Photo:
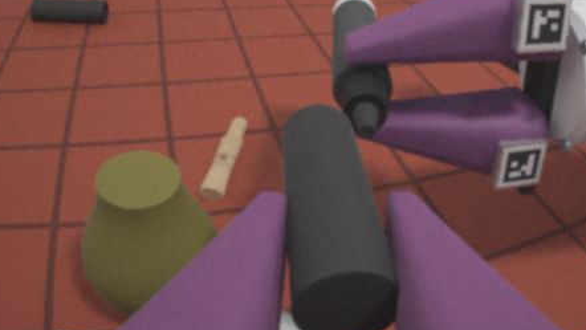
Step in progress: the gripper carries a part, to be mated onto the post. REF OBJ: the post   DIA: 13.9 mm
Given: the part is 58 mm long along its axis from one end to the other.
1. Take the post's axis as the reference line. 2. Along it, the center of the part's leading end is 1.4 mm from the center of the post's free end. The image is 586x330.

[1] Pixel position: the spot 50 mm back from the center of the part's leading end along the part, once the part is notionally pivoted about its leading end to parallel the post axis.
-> [309, 282]
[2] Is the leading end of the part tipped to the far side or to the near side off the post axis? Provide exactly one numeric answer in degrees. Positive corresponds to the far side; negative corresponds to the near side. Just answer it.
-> +1.2
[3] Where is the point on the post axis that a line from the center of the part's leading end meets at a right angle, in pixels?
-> [367, 134]
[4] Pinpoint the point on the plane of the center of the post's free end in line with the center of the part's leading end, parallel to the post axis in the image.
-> [317, 132]
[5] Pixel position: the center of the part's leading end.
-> [317, 135]
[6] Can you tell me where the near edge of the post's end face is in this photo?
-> [367, 125]
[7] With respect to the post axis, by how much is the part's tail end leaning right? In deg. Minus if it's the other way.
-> +6.5
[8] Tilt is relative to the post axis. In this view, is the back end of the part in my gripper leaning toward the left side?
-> No
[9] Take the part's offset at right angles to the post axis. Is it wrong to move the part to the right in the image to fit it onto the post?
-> No
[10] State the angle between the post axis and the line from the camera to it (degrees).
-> 31.0°
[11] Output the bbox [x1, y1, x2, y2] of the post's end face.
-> [359, 125, 375, 138]
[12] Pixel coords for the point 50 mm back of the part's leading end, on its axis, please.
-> [342, 276]
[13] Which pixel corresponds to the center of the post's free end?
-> [367, 131]
